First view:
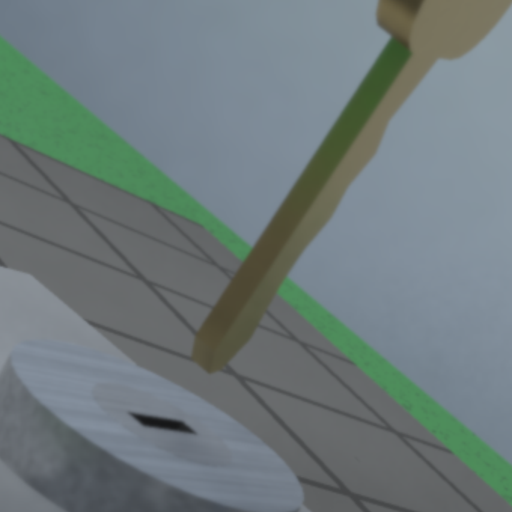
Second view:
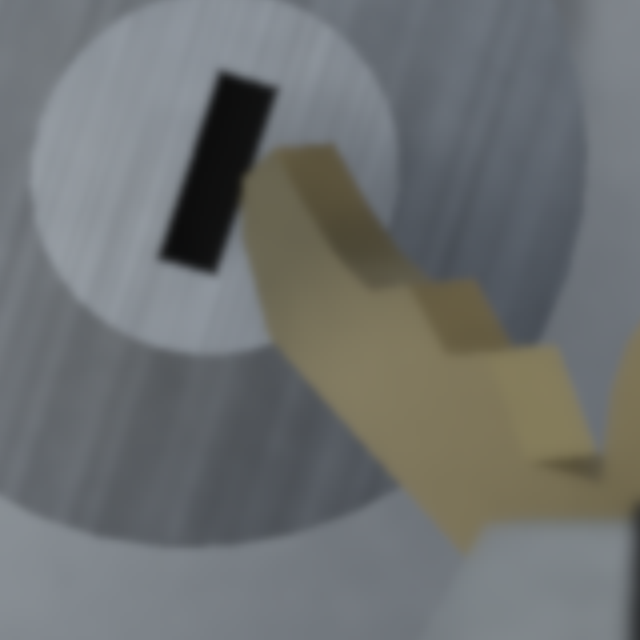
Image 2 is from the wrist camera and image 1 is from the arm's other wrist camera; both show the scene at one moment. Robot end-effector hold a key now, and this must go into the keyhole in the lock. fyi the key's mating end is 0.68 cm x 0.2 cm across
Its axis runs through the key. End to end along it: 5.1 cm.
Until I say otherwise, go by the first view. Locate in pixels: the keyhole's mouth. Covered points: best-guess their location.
(163, 424)
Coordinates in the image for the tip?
(206, 364)
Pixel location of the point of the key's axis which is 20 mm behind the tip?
(336, 169)
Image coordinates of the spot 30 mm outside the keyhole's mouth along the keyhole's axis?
(344, 111)
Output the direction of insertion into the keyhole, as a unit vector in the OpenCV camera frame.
[-0.52, 0.84, 0.13]
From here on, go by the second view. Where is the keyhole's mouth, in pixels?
(217, 173)
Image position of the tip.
(272, 206)
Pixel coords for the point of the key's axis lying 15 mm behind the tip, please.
(428, 364)
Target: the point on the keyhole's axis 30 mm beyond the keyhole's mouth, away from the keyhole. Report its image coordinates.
(419, 338)
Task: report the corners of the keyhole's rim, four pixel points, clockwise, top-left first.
(218, 68), (280, 87), (216, 277), (155, 259)
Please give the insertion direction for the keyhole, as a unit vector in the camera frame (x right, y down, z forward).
[-0.36, -0.12, 0.93]
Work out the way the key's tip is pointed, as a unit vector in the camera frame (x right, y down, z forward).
[-0.45, -0.28, 0.85]
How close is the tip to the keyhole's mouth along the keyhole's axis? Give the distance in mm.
6.3 mm
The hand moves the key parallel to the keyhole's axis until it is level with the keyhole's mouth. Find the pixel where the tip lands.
(237, 178)
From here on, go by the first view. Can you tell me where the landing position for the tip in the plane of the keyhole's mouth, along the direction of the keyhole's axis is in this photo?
(168, 428)
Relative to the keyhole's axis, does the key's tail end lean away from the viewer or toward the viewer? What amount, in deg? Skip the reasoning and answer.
toward, 11°
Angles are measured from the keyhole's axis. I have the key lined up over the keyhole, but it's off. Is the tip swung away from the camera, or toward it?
Away from the camera.
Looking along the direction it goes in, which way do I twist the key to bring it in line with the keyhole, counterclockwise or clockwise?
Twist it 20° clockwise.
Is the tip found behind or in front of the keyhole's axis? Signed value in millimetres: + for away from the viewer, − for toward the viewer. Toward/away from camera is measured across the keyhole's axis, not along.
-0.4
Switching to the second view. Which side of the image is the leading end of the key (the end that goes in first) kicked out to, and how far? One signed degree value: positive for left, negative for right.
7°
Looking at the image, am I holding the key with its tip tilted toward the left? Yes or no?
Yes
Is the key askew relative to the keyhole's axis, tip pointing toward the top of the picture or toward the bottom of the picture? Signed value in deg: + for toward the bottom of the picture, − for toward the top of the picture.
-10
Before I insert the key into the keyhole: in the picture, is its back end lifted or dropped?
Dropped
